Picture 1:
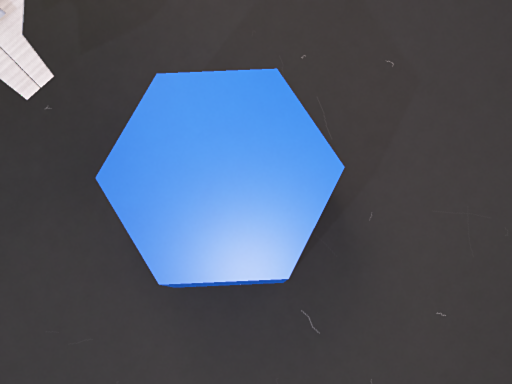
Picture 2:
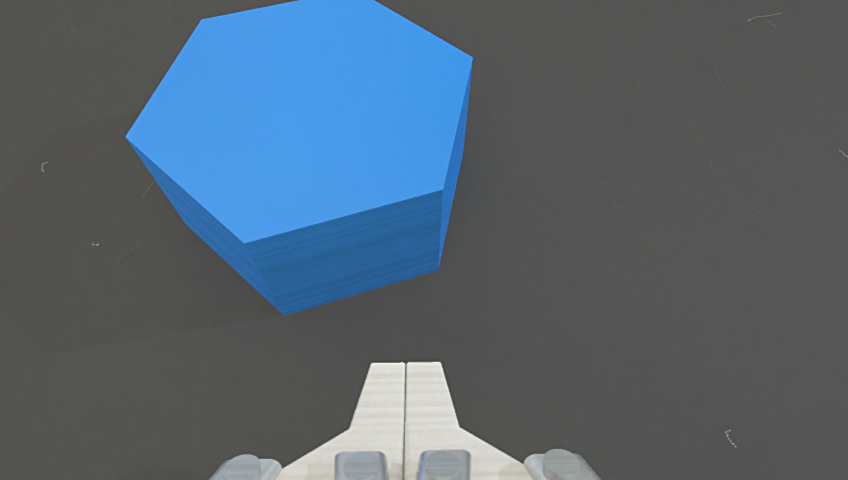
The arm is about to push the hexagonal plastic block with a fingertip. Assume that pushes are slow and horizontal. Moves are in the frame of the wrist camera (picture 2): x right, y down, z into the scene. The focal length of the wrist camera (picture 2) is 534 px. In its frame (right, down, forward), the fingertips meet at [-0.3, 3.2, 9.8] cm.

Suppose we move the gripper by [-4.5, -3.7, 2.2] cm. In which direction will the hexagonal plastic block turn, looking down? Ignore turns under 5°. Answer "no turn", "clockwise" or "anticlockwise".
clockwise

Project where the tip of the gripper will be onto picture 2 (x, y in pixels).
[211, 219]

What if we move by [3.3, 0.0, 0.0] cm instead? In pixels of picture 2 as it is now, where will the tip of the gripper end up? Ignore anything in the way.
[588, 416]
